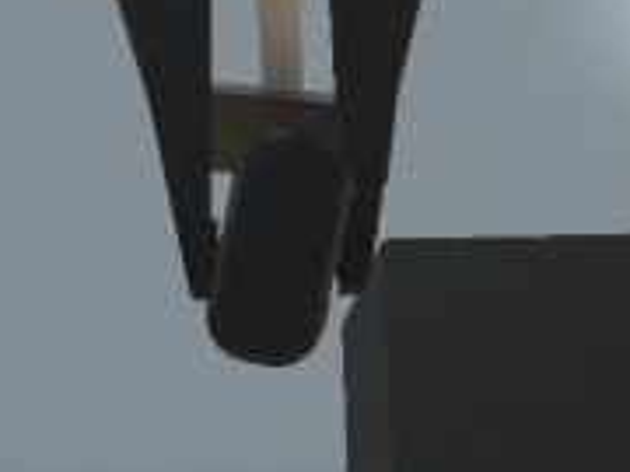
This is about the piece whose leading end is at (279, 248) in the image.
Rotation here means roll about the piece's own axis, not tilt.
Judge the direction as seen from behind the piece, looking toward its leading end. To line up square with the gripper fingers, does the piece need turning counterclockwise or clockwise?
clockwise
